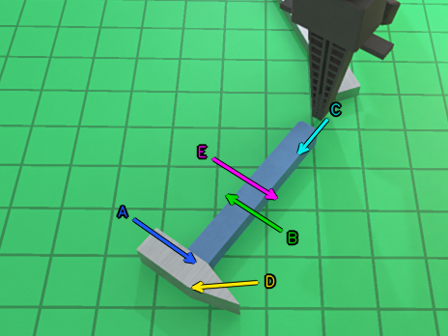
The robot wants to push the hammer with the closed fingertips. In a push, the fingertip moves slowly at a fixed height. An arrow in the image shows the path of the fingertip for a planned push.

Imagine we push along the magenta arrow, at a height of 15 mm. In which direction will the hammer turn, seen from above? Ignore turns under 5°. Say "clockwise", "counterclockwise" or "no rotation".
clockwise
